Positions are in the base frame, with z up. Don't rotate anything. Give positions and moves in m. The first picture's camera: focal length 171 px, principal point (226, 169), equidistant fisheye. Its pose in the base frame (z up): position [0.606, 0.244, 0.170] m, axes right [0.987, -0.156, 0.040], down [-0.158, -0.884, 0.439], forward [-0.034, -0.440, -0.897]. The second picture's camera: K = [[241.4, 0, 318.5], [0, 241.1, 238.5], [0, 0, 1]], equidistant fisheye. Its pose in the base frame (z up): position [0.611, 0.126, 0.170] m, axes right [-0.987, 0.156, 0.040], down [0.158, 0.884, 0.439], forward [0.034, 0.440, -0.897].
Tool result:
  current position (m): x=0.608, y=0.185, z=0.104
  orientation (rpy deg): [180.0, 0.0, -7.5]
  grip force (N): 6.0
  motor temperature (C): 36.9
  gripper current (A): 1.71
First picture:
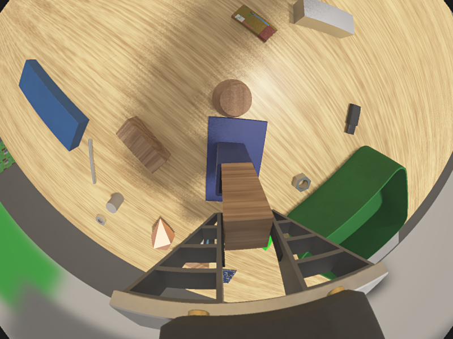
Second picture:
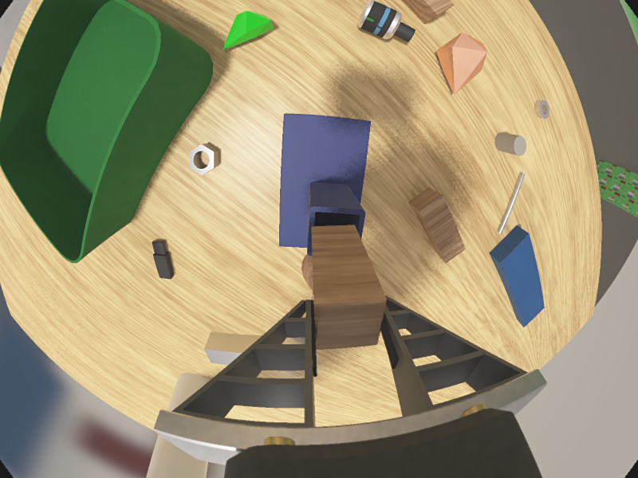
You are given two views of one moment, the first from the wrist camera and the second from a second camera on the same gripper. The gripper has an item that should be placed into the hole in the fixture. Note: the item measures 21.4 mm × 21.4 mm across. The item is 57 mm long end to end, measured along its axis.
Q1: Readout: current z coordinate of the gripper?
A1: 0.104 m

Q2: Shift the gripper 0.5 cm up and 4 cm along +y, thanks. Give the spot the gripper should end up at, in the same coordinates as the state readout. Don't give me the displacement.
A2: x=0.608, y=0.225, z=0.109

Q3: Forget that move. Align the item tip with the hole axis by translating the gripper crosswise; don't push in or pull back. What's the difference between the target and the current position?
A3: x=-0.002, y=-0.005, z=0.000

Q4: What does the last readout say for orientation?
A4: [180.0, 0.0, -7.5]
